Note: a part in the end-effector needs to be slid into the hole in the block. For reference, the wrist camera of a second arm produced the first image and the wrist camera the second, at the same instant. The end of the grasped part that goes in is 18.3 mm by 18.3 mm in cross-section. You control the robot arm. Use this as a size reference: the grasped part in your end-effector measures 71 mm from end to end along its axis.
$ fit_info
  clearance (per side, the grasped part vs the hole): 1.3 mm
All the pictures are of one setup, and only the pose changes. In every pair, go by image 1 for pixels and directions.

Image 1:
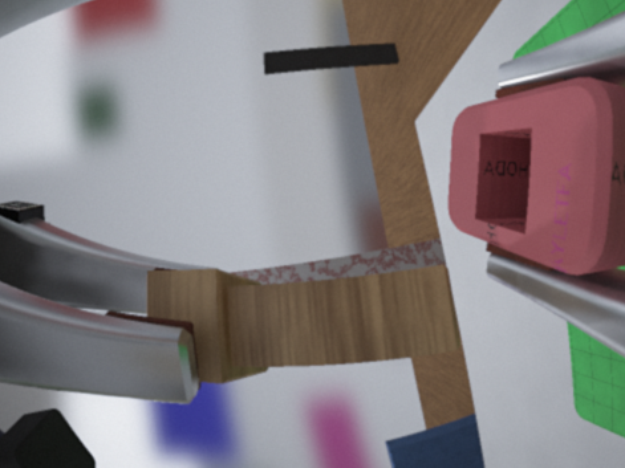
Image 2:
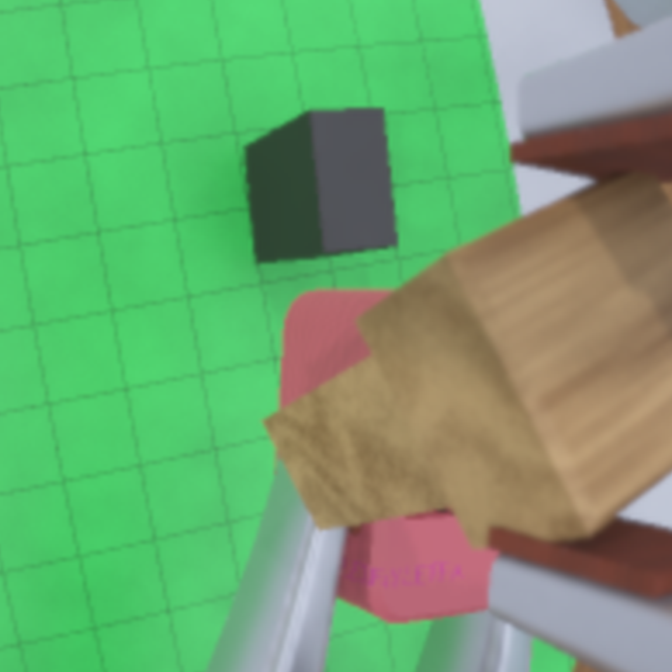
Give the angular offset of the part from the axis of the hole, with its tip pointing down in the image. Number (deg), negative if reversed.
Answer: -7.4
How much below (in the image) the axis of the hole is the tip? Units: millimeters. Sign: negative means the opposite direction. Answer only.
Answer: 28.4
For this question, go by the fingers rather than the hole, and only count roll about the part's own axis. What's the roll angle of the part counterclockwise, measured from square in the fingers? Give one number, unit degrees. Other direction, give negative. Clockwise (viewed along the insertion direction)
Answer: 27.3
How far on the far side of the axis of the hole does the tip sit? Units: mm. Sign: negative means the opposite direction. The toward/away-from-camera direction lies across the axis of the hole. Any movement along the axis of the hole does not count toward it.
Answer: 10.1
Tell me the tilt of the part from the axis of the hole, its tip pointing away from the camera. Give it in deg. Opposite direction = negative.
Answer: -18.5
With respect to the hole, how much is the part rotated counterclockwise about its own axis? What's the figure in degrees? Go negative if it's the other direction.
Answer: 25.6

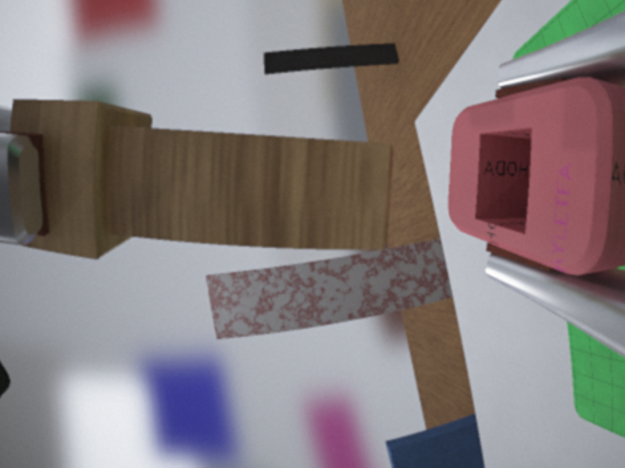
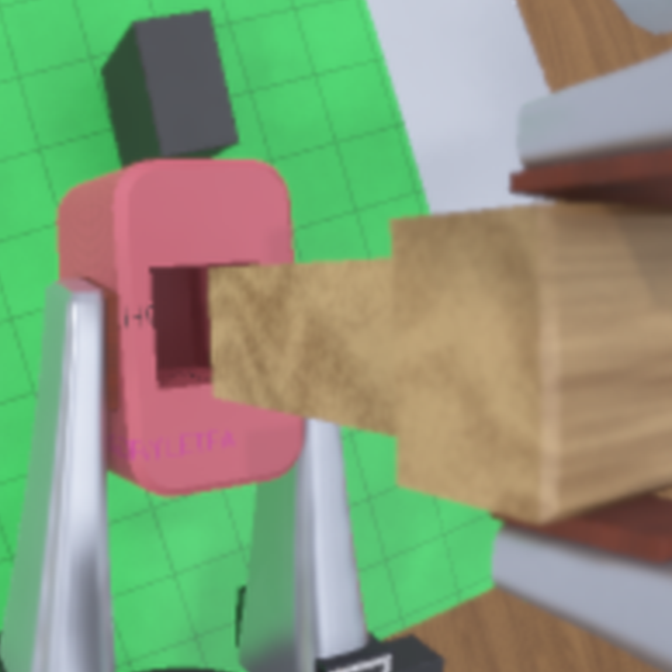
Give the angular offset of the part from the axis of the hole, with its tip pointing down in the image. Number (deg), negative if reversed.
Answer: 0.0
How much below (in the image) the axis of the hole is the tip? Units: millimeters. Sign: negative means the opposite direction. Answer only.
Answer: 3.5
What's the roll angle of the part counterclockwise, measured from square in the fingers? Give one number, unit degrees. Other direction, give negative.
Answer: 6.0
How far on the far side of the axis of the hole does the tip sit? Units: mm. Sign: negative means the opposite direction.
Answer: 0.5
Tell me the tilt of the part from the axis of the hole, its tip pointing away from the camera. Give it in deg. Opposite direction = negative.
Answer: 0.0
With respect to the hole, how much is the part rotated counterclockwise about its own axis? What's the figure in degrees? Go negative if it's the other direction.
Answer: -1.6

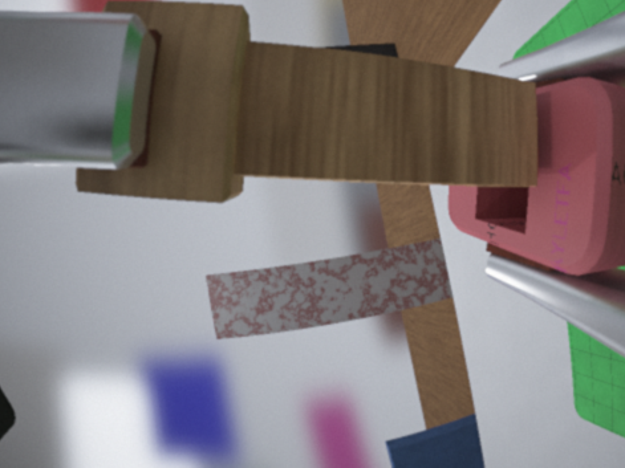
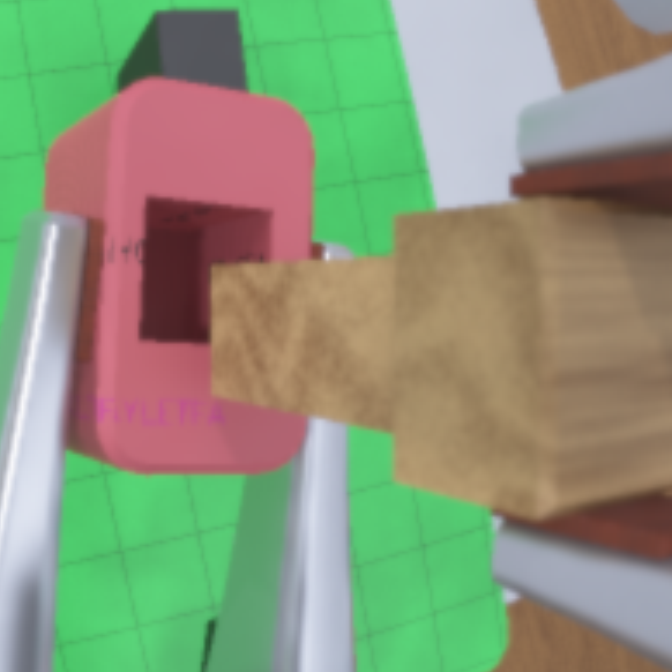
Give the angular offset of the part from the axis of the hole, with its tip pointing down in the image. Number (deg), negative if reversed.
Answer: -0.1
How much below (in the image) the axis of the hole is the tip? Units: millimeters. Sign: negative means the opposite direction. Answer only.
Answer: -8.2
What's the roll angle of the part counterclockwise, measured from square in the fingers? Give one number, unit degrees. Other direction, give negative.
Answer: 4.1
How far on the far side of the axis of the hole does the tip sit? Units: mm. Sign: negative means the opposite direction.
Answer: -7.6
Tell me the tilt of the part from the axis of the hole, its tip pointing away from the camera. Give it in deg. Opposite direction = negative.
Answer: 2.7
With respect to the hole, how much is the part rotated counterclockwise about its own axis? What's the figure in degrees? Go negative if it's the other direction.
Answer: 4.1

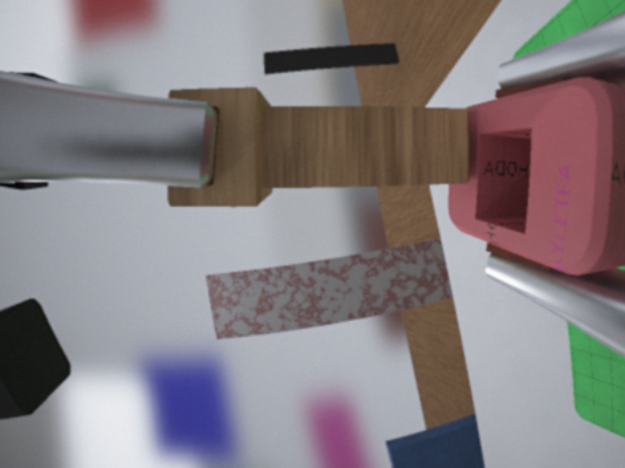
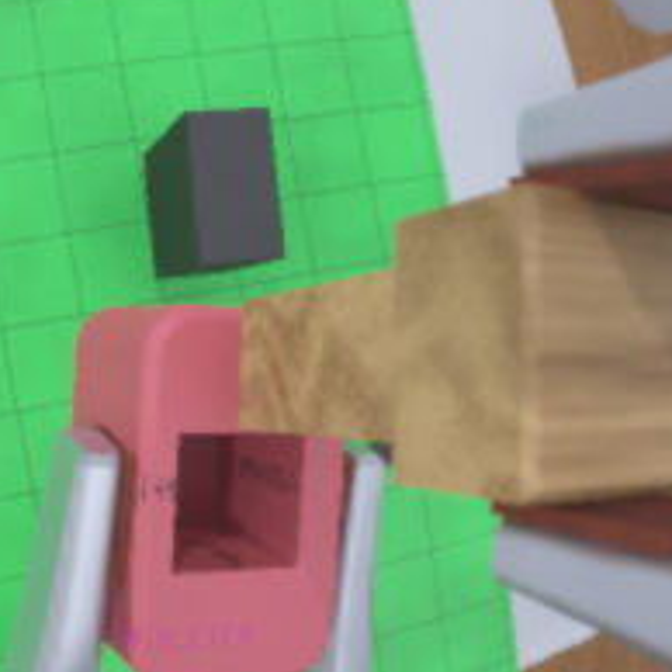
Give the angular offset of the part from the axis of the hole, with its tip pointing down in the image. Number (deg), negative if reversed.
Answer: -4.2
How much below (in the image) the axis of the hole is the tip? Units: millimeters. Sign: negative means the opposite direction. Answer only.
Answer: -6.9
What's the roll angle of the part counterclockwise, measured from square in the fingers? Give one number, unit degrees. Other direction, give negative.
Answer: 0.2
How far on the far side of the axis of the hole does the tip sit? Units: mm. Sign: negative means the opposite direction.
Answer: 20.5
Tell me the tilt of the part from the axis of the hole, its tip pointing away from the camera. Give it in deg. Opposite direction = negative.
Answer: -3.8
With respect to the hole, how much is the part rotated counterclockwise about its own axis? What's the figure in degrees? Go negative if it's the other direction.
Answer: 0.0
